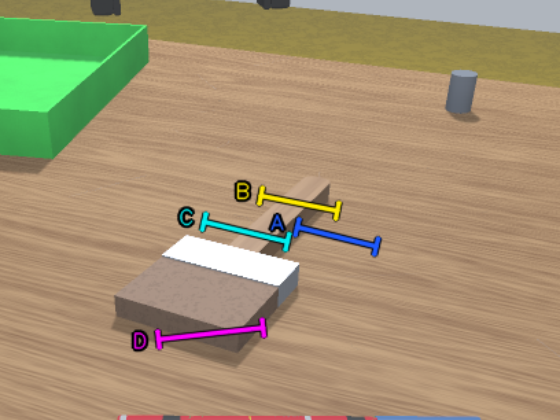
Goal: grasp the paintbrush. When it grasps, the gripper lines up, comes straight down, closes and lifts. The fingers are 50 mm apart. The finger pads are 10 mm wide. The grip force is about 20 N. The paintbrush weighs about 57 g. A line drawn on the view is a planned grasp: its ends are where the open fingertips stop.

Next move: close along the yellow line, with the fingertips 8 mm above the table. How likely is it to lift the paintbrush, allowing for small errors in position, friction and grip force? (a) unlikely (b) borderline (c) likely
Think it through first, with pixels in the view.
Open fingertips: (260, 195) and (337, 210)
Way in: clear.
The fingers overlap it by 4 mm from their tips.
Width at the pads: 17 mm
Once gripped, the pads press on it head-on.
Weight: about 57 g
Center of mass: (237, 263), 83 mm horizontally from the middle of where it's gripped
The pads can hold that.
Answer: c
